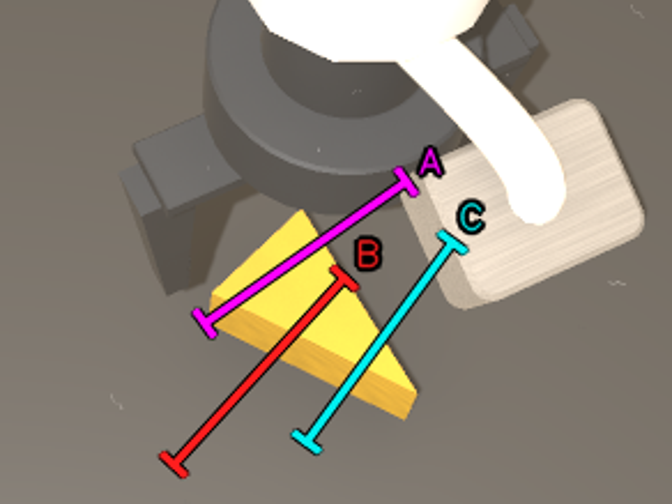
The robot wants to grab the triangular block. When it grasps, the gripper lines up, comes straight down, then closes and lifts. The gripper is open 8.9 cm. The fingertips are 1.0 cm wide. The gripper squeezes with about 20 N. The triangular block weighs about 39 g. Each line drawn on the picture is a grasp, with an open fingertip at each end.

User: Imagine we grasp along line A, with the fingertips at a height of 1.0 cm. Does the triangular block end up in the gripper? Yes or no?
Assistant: Yes
